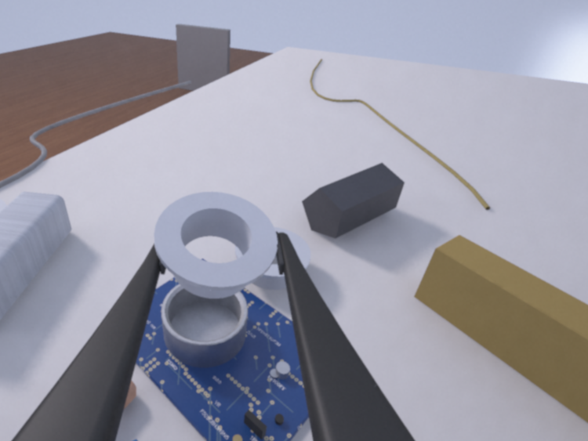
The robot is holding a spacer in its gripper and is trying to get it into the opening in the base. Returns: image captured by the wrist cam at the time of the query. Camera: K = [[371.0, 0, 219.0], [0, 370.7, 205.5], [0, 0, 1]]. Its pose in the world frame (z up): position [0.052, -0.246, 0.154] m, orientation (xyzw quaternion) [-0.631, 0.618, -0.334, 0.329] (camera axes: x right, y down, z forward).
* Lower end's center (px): [212, 261]
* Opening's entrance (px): [204, 307]
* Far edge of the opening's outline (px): [204, 280]
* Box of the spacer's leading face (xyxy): [170, 229, 253, 298]
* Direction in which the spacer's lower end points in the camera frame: [-0.10, 0.70, 0.70]
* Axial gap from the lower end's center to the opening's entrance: 0.039 m
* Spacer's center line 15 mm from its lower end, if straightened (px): [212, 229]
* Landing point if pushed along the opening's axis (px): [212, 328]

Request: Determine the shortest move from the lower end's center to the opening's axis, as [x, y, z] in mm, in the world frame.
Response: [11.5, 3.8, 0.0]

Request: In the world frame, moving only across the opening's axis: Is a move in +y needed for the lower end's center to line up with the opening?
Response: Yes

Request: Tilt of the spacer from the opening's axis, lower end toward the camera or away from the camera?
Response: Away

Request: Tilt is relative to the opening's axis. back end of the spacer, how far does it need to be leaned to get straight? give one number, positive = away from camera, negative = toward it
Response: +11°

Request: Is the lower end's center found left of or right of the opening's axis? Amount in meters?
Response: Right, 0.003 m

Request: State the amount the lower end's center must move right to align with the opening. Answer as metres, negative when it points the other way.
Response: -0.003

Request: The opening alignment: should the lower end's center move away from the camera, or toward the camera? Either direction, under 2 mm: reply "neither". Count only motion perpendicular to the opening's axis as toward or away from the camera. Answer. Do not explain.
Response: Away

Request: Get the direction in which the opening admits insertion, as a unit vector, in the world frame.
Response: [0.00, 0.00, -1.00]
